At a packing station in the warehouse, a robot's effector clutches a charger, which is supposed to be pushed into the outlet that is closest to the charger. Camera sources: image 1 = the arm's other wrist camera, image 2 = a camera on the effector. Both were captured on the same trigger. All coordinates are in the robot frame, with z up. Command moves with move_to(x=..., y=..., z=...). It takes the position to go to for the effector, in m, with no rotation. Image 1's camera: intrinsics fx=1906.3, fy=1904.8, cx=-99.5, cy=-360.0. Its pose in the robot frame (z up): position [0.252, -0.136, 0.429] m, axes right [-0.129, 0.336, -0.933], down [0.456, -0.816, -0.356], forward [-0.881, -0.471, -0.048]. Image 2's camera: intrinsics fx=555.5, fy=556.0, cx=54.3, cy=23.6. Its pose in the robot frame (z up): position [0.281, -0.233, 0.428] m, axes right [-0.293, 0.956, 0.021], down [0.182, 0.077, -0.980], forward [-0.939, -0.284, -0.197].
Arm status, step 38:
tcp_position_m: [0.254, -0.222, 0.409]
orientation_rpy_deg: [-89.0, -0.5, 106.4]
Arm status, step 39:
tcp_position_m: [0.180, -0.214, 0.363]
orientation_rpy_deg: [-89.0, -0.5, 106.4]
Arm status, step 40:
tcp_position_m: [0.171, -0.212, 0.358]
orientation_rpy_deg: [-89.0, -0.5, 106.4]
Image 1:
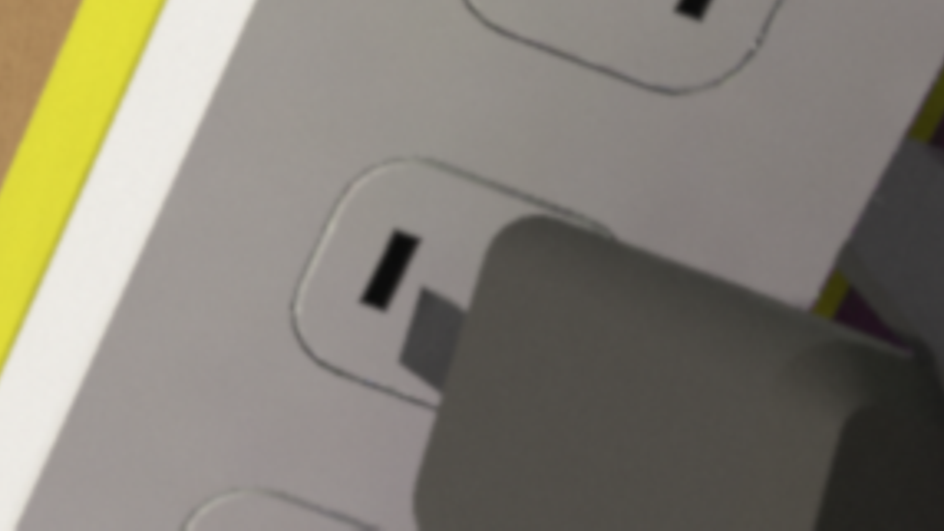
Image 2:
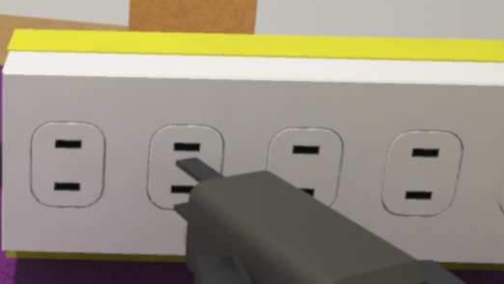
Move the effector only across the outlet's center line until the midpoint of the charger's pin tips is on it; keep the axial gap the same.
move_to(x=0.171, y=-0.211, z=0.360)
